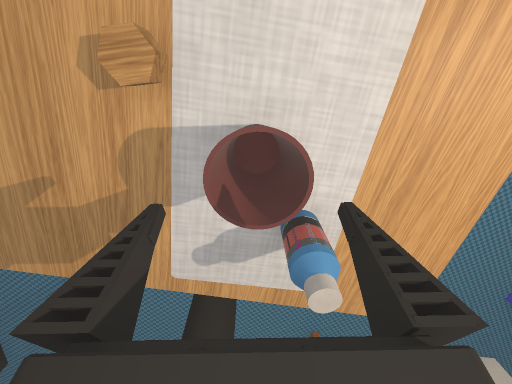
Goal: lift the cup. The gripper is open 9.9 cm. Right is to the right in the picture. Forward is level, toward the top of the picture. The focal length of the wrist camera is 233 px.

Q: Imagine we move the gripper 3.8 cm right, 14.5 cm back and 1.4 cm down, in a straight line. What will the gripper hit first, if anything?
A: Nothing

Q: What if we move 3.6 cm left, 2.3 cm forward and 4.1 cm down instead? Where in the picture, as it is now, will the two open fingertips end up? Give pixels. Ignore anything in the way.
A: (126, 150) and (271, 149)

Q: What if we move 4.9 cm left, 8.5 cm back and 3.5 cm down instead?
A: (136, 277) and (252, 275)

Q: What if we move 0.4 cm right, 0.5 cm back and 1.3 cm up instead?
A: (165, 229) and (353, 227)

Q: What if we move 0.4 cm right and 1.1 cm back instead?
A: (174, 224) and (343, 222)

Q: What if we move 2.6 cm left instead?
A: (117, 209) and (292, 207)

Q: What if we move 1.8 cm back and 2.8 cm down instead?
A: (182, 211) and (321, 210)

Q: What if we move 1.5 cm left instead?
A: (138, 208) and (313, 206)

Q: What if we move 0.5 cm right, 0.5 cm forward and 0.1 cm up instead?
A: (172, 201) and (350, 200)
